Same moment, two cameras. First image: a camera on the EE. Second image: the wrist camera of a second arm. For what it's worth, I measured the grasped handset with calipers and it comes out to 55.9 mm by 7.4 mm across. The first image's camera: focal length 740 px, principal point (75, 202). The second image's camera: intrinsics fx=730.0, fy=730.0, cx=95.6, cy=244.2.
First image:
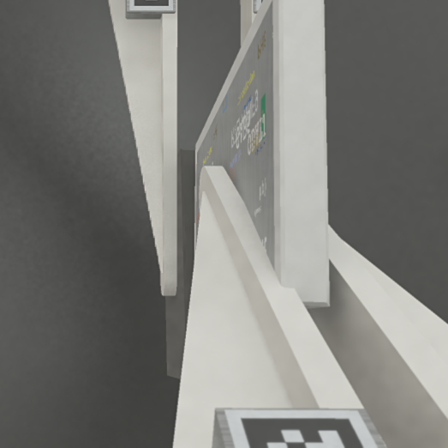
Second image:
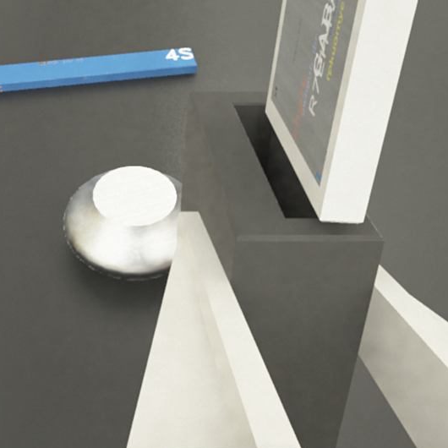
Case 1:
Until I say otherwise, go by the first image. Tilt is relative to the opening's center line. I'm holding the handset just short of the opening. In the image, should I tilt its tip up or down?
Down

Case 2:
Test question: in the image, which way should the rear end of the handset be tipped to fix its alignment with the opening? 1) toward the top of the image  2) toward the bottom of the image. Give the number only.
1

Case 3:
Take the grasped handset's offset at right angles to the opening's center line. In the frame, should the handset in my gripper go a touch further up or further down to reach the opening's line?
down

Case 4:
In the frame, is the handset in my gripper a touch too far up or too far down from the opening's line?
up

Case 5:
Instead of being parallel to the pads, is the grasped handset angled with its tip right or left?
Right

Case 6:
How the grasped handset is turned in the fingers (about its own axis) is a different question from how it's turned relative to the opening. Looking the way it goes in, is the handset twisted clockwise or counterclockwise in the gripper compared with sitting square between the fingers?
It's twisted clockwise in the gripper.

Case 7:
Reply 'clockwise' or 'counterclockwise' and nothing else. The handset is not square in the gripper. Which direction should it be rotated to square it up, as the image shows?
counterclockwise

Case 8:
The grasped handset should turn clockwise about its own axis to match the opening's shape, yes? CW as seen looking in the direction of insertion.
No

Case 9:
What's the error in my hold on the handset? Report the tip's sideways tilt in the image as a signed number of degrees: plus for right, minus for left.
2°

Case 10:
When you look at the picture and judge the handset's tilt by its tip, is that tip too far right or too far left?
The tip is too far right.

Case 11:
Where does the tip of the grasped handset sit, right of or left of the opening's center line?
Left

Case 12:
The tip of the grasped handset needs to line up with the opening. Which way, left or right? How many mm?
Right, 3 mm
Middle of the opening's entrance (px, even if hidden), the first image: (215, 257)
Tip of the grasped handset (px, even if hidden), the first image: (205, 230)
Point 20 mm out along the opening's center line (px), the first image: (227, 249)
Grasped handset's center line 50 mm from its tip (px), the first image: (230, 204)
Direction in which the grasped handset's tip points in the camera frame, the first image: [0.05, 0.17, 0.98]
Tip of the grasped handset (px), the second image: (305, 160)
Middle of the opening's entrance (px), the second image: (279, 151)
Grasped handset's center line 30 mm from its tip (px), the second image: (334, 9)
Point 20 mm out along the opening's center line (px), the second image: (292, 59)
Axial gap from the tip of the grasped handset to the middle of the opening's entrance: 2 mm
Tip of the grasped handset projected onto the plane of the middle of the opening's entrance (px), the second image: (304, 168)
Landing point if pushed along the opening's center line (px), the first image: (204, 230)

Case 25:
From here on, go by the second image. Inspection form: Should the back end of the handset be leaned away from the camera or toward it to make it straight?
The back end should be leaned 2° toward the camera.

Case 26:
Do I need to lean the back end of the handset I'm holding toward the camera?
Yes.

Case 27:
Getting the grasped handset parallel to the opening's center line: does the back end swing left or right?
Left

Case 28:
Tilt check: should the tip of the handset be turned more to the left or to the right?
right

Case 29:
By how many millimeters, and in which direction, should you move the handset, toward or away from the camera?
7 mm away from the camera

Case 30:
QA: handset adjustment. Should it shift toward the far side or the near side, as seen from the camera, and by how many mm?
Far side, 7 mm
